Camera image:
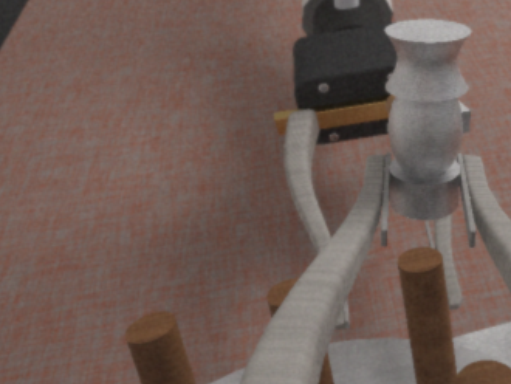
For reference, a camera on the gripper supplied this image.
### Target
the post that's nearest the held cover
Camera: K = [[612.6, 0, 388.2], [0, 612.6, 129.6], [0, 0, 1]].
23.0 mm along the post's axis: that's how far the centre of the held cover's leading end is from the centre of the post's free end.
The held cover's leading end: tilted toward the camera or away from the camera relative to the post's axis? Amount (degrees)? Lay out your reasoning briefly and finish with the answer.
Leading end at [424, 202]
30 mm back along its center line: [426, 102]
If it were straight, that would be at [410, 100]
The difference has a component of 2.6 px toward the camera
At about 1.17 px/mm, that's 2.6 / 1.17 = 2.2 mm
Its back end leans asin(2.2 / 30) = 4° that way, so its leading end points away from the camera
Final answer: away, 4 degrees

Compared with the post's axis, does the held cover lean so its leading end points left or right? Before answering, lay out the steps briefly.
Leading end at [424, 202]
30 mm back along its center line: [426, 102]
If it were straight, that would be at [410, 100]
The difference has a component of 15.3 px right
At about 3.84 px/mm, that's 15.3 / 3.84 = 4.0 mm
Its back end leans asin(4.0 / 30) = 8° that way, so its leading end points left
Final answer: left

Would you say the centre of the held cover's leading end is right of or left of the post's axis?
right

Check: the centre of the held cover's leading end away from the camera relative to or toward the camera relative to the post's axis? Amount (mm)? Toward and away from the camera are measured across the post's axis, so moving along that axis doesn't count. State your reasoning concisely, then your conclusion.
Leading end at [424, 202], post at [419, 259]
Gap along the axis ≈ 23.0 mm
Pushed straight on, it lands at [433, 272]
Its miss has a component of 14.7 px toward the camera
Scale that way ≈ 1.86 px/mm
Offset = 14.7 / 1.86 = 7.9 mm
Final answer: toward, 7.9 mm

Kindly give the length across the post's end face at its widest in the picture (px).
45 px

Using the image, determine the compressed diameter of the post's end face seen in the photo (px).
25 px

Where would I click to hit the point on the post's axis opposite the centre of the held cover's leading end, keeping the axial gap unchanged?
[410, 191]
